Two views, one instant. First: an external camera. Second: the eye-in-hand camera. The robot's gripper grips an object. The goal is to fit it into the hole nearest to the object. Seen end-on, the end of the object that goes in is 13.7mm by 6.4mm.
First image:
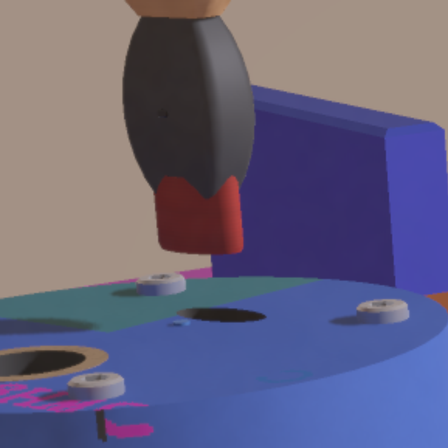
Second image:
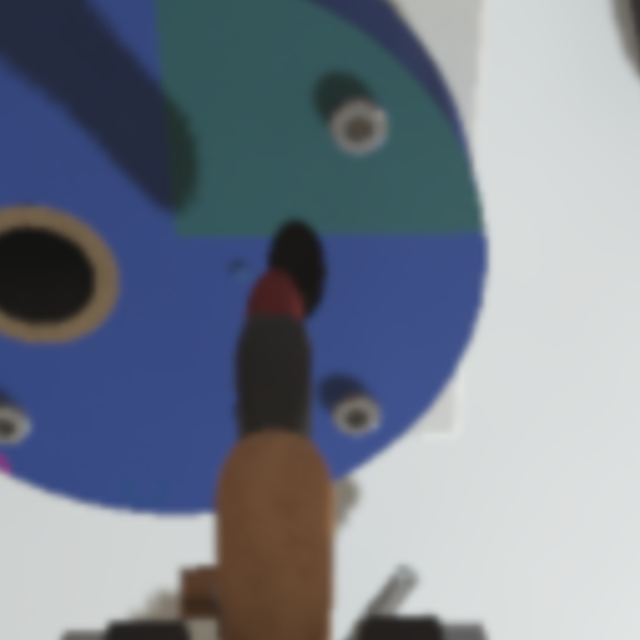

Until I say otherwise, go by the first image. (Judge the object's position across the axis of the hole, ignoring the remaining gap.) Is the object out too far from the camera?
No
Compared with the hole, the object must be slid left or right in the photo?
Right
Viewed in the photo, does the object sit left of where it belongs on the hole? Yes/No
Yes
